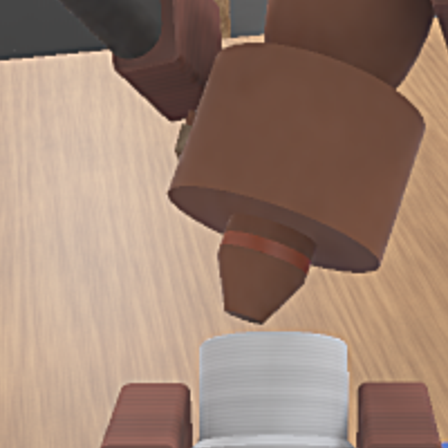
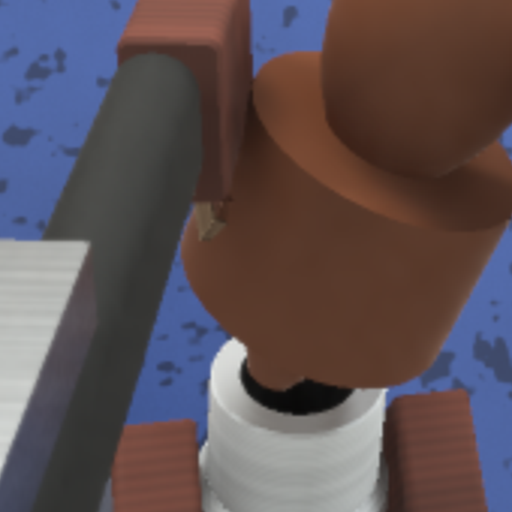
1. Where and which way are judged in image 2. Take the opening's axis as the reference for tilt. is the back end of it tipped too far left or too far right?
right
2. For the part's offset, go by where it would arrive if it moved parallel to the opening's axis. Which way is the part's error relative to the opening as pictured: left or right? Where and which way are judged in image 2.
Left
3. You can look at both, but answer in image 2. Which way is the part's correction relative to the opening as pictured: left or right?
Right
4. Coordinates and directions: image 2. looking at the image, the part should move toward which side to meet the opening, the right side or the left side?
the right side
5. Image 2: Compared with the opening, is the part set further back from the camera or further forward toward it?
Further forward
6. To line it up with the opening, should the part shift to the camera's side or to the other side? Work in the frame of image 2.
the other side
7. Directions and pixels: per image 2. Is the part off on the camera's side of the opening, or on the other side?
the camera's side
